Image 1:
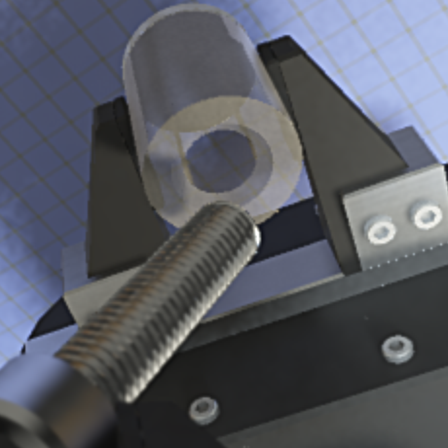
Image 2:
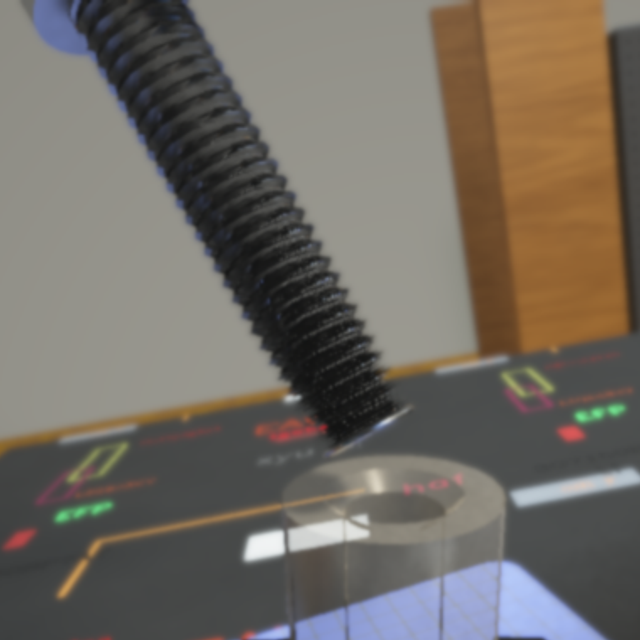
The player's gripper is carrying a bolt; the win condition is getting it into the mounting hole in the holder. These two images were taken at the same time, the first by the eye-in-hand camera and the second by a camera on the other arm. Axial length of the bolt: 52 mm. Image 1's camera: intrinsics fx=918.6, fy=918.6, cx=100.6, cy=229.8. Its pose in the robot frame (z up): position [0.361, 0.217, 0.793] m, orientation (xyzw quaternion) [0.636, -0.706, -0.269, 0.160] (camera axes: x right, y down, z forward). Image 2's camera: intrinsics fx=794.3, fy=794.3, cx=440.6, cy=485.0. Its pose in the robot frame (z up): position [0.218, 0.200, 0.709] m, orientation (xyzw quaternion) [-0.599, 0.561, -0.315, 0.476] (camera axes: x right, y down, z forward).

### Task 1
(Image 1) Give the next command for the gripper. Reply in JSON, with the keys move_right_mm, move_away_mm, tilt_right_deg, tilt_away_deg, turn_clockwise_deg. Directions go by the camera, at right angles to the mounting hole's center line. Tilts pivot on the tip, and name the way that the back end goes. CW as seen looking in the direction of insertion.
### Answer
{"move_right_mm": 2.0, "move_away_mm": -4.9, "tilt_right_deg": 30, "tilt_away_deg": 16, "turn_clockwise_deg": 0}
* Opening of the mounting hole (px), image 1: x=222, y=169
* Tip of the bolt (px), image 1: x=227, y=231
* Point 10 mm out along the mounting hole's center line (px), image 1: x=235, y=207
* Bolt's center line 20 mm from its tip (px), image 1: x=162, y=303
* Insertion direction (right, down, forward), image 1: [-0.06, -0.57, 0.82]
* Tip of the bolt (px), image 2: x=370, y=435
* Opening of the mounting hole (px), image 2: x=394, y=493
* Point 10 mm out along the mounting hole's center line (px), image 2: x=394, y=399
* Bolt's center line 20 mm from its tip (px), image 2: x=260, y=241
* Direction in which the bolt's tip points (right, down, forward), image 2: [0.49, 0.87, 0.10]
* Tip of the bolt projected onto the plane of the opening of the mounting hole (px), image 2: x=371, y=513
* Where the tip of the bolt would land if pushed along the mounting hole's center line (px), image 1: x=217, y=200
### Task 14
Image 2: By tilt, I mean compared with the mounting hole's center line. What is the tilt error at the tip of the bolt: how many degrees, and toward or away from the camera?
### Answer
18° toward the camera
